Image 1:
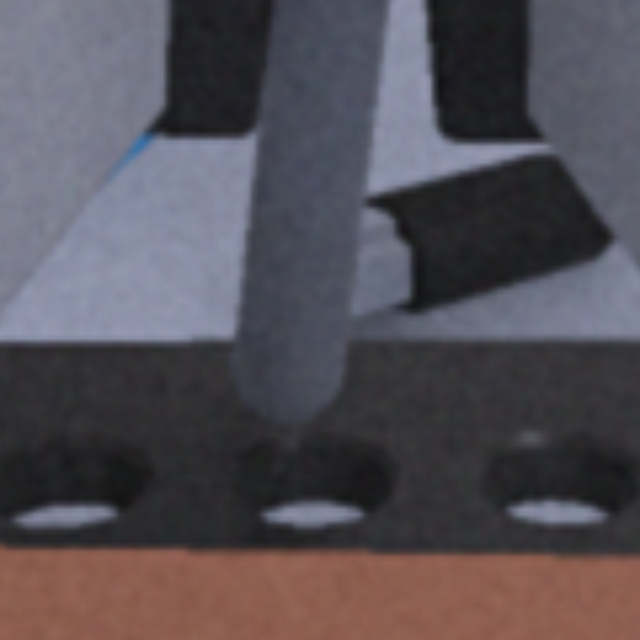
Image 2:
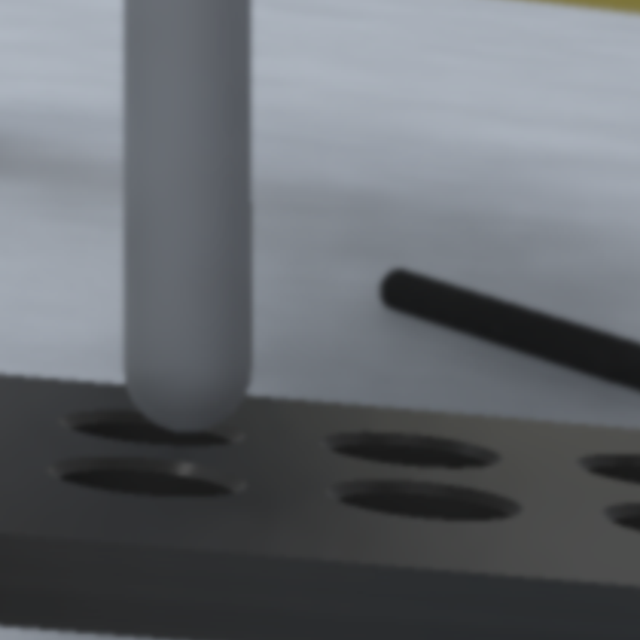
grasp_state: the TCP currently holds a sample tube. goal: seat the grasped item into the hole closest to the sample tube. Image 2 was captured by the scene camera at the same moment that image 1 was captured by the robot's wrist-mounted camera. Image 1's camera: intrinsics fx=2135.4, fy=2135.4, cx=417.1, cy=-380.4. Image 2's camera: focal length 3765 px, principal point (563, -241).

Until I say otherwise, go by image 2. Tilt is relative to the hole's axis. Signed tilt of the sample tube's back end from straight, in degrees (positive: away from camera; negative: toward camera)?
+10°
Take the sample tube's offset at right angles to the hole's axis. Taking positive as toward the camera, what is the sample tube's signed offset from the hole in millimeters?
+2.8 mm
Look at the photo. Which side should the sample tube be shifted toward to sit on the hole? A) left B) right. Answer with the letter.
A
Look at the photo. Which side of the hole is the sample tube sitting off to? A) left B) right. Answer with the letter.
B
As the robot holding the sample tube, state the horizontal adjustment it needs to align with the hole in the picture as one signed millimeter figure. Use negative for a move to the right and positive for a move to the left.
+2.3 mm
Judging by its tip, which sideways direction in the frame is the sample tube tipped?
Right
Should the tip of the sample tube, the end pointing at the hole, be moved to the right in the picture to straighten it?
No
